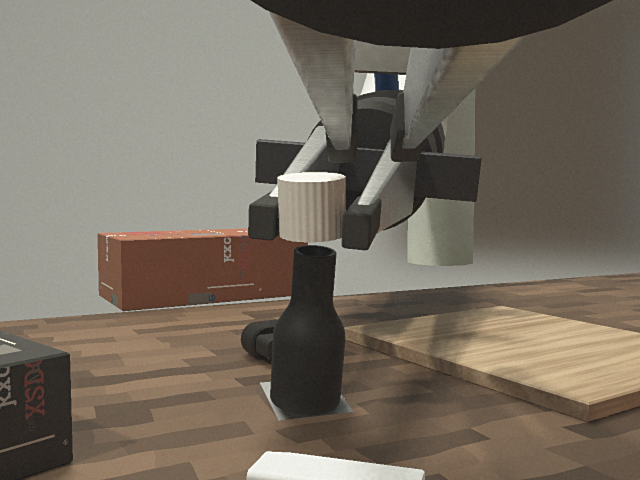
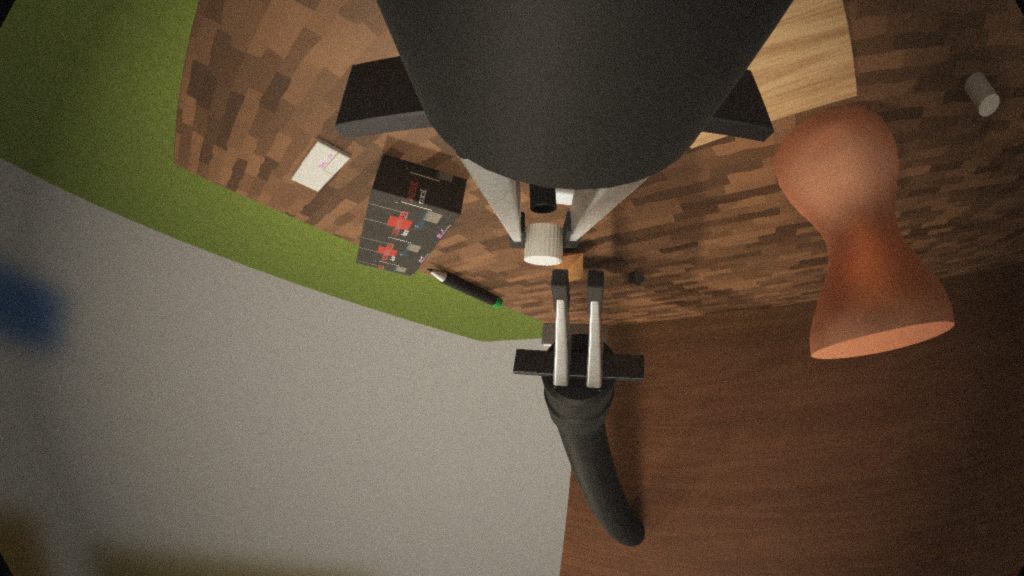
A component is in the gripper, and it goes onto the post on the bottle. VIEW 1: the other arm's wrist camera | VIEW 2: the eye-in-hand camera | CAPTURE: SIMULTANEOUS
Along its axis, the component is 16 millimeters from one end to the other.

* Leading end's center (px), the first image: x=312, y=234
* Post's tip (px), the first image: x=315, y=250
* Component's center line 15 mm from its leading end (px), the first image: x=311, y=182
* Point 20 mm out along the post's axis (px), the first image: x=319, y=185
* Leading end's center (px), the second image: x=544, y=229
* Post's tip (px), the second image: x=543, y=209
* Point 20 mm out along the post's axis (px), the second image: x=545, y=248
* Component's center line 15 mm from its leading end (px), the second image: x=543, y=257
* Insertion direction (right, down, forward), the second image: [-0.02, -0.99, 0.15]
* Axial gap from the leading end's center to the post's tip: 7.4 mm
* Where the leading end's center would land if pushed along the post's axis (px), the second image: x=544, y=215
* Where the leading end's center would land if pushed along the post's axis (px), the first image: x=311, y=259
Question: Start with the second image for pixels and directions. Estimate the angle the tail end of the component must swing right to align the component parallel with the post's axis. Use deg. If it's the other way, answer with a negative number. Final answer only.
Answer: 5
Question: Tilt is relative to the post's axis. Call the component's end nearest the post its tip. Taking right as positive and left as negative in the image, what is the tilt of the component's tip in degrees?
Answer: 5°
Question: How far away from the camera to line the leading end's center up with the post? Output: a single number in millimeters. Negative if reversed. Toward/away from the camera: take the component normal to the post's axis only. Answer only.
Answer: -9.0
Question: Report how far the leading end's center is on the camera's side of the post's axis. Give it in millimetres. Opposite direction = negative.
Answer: -9.0
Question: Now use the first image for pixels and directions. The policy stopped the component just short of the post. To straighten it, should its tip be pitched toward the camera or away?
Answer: Its tip should be pitched away from the camera.
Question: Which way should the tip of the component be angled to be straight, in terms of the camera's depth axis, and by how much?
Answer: Away from the camera, 2°
